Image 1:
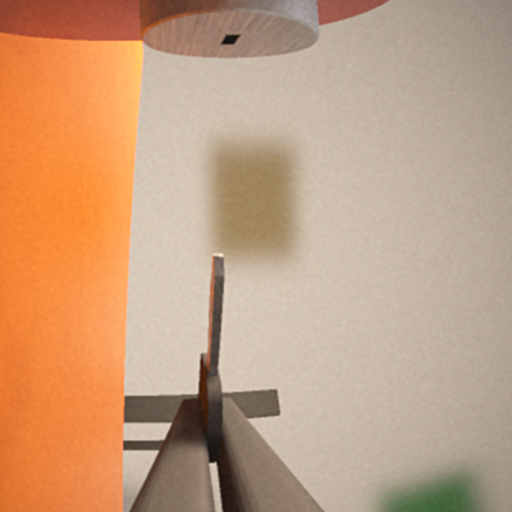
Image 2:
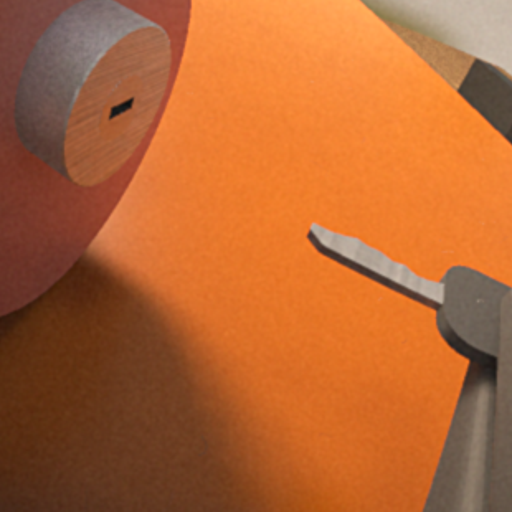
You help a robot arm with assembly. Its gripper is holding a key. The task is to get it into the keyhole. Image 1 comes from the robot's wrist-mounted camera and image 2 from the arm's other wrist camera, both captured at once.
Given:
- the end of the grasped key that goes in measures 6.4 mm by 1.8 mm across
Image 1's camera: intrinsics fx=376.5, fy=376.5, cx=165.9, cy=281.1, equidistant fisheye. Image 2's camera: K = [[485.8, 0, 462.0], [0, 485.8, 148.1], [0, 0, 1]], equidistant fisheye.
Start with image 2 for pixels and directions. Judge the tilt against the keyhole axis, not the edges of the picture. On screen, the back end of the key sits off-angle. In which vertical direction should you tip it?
Up
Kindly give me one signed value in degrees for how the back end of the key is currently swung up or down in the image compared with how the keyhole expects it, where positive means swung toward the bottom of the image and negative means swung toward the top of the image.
+2°
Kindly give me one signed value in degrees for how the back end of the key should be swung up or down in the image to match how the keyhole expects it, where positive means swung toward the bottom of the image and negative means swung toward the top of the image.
-2°
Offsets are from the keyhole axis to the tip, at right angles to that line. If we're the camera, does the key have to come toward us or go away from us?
toward us
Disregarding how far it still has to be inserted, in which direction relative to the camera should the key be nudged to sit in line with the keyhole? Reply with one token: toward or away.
toward
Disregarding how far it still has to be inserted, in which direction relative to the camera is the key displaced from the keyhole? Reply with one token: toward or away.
away
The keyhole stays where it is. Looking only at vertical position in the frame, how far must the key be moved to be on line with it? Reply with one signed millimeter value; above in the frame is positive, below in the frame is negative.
+2 mm
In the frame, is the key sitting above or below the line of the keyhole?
Below
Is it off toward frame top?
No
